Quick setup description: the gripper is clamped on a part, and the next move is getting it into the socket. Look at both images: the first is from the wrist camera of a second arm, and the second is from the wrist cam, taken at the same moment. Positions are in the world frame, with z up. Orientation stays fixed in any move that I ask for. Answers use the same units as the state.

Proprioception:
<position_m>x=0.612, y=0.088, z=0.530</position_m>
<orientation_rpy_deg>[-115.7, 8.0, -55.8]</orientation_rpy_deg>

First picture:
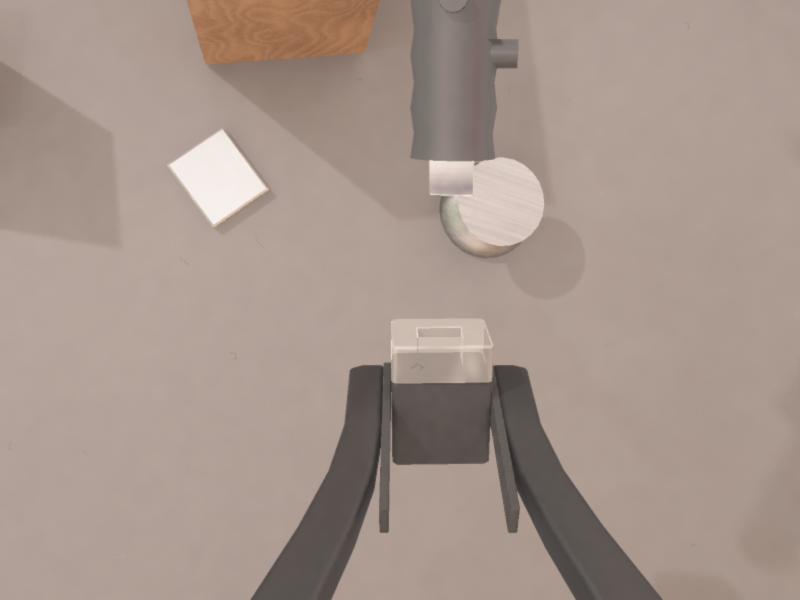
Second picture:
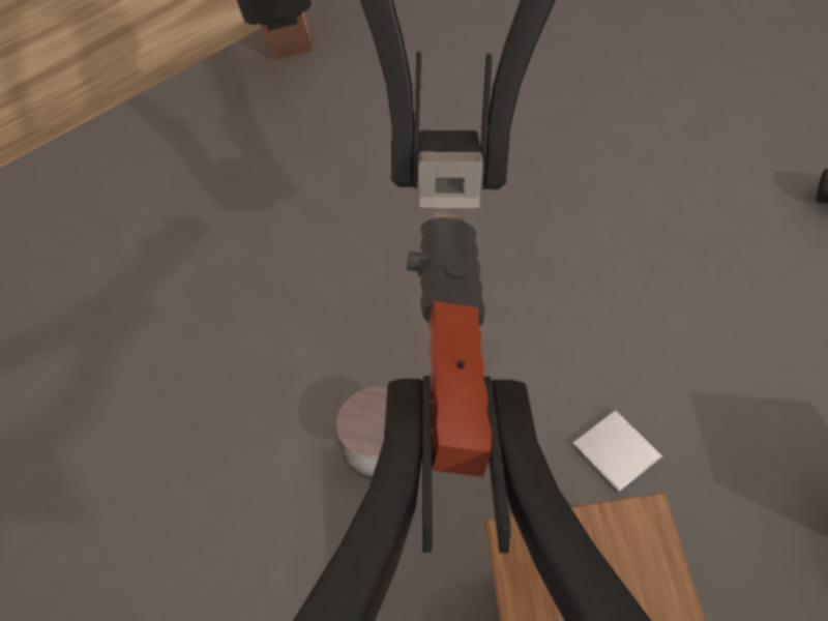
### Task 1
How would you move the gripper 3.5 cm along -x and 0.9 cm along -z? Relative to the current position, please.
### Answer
x=-0.035, y=0.000, z=-0.009
